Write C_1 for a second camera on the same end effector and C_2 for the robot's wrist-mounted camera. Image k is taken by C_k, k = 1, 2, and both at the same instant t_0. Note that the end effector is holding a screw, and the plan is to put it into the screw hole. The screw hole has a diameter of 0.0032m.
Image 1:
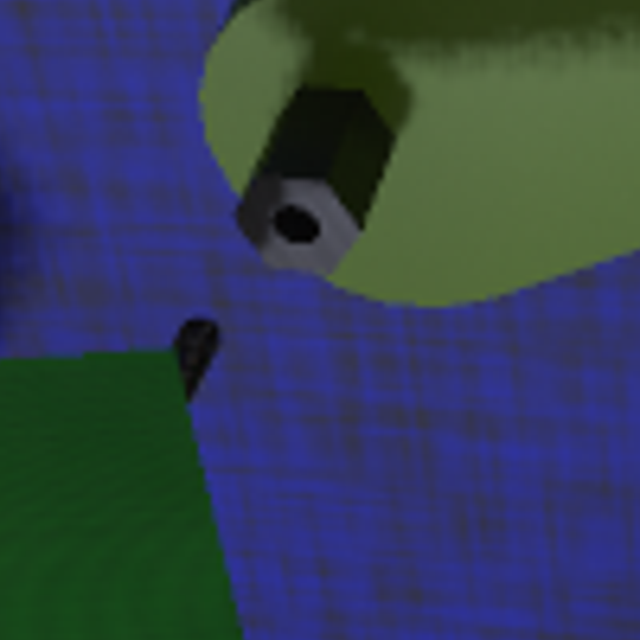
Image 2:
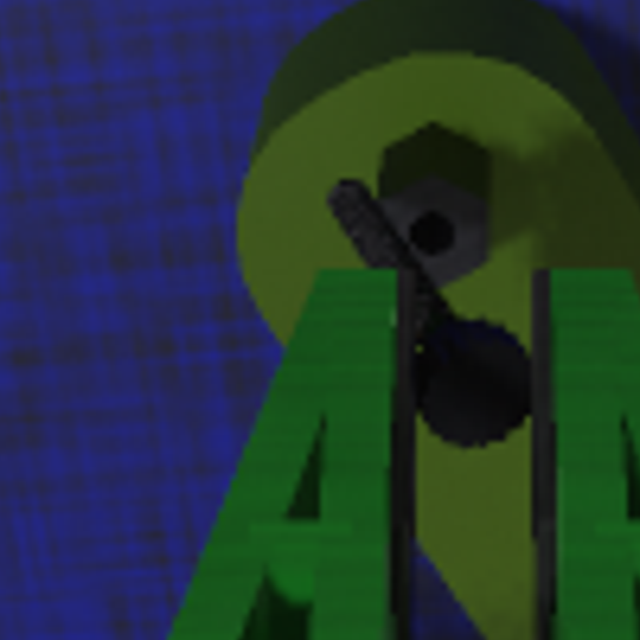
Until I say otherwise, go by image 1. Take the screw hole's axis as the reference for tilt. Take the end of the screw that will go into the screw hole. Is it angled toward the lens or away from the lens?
Away from the lens

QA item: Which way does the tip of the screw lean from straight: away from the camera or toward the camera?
The tip leans 20.2° away from the camera.

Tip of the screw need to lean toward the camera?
Yes

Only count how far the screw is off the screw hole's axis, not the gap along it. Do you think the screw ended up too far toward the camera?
No

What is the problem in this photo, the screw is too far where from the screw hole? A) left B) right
A

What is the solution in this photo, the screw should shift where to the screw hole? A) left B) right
B
